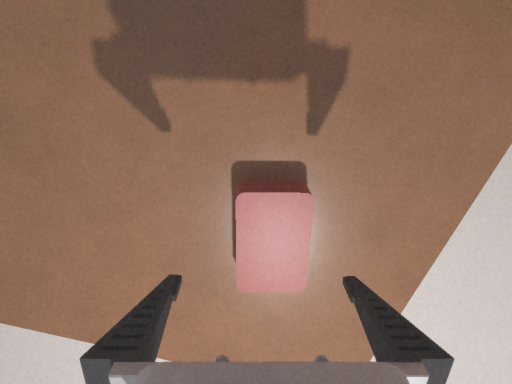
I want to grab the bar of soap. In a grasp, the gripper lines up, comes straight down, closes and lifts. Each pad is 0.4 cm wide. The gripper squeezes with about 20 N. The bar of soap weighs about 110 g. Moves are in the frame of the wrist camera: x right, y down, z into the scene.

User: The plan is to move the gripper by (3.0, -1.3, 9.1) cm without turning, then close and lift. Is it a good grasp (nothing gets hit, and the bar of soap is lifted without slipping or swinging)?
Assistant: No.

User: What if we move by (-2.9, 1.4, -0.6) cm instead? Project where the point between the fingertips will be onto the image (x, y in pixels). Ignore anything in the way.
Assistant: (207, 309)

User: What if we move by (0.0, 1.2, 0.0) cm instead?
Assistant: (262, 300)

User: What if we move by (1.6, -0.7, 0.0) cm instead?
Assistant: (291, 265)

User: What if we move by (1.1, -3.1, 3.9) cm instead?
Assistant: (277, 215)

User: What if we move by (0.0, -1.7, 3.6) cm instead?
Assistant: (261, 238)

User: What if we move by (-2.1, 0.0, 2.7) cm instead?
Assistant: (228, 266)

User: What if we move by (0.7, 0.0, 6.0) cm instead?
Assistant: (270, 255)

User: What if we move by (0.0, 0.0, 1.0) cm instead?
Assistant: (262, 272)
